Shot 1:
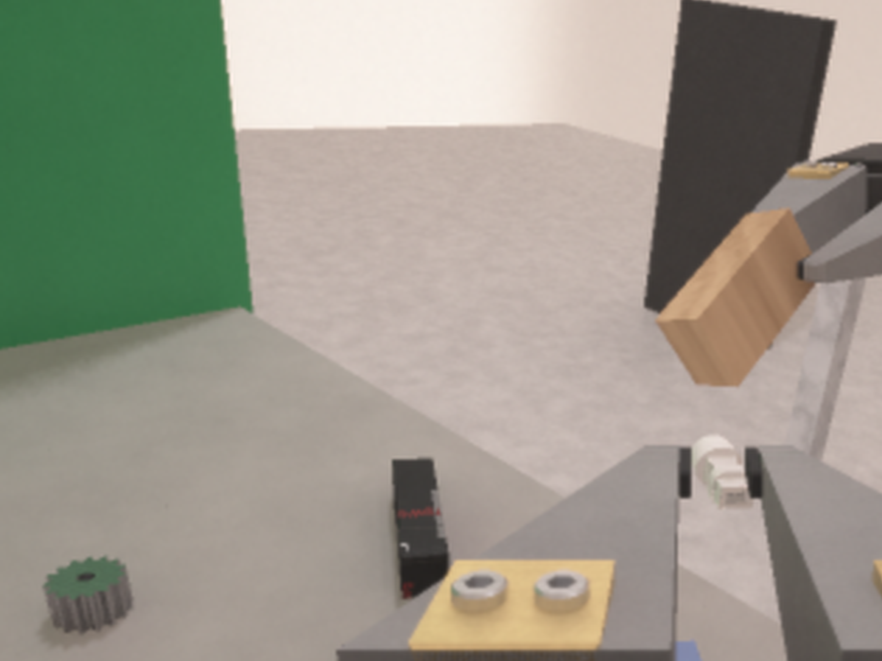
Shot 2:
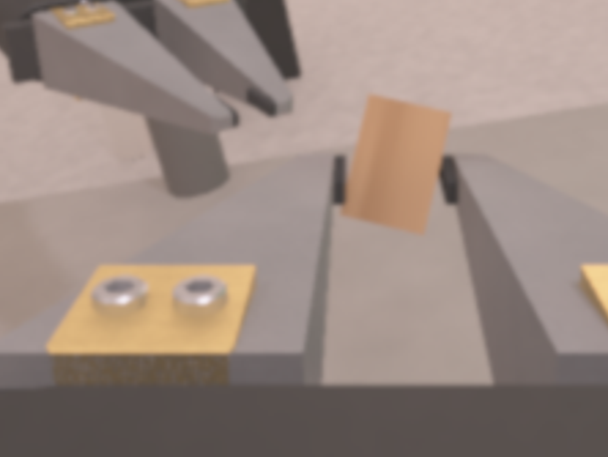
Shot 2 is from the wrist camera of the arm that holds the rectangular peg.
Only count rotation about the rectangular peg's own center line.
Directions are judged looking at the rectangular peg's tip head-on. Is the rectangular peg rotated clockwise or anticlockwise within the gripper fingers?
Anticlockwise
